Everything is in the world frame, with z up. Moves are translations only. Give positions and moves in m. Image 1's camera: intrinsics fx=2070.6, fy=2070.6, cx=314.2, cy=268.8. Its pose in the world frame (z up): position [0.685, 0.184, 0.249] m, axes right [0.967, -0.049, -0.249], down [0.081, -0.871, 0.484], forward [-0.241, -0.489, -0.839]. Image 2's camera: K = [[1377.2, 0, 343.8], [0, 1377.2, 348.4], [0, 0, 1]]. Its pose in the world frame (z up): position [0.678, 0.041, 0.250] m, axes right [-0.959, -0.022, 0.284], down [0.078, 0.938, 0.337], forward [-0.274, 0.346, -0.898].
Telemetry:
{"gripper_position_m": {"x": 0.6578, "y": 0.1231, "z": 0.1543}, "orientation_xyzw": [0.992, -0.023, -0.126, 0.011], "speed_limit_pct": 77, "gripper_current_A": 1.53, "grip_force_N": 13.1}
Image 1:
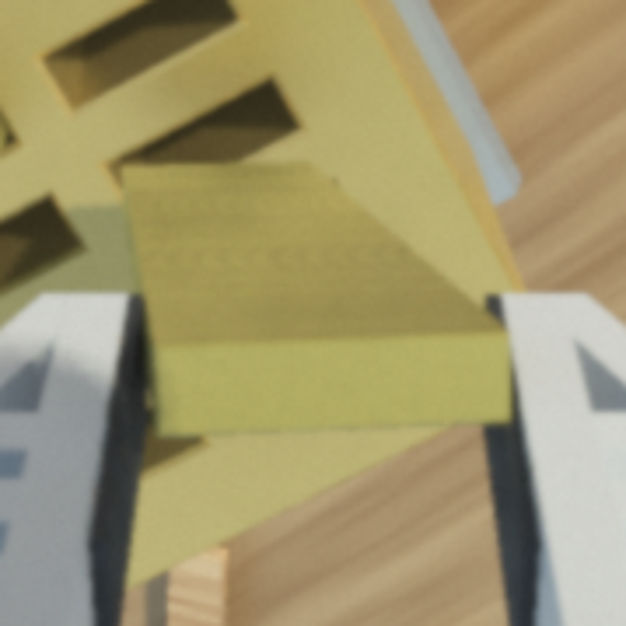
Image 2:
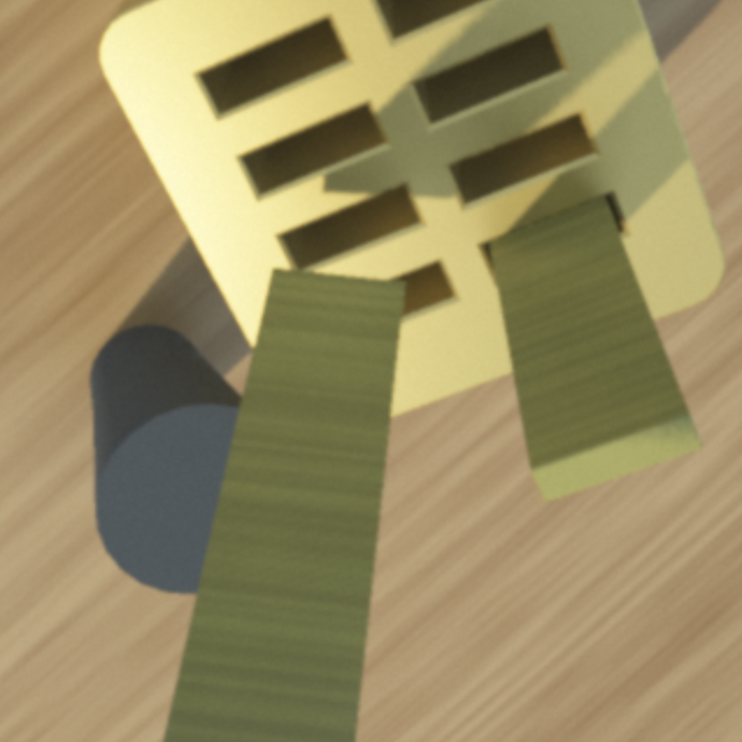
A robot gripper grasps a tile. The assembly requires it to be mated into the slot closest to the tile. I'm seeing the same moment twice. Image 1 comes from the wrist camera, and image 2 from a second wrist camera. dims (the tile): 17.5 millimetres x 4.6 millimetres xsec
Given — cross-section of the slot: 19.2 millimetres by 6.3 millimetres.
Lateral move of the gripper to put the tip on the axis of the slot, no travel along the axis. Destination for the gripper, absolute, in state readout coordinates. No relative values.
{"x": 0.6565, "y": 0.1220, "z": 0.1549}

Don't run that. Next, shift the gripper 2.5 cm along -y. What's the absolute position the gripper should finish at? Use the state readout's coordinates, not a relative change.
{"x": 0.6578, "y": 0.0981, "z": 0.1543}
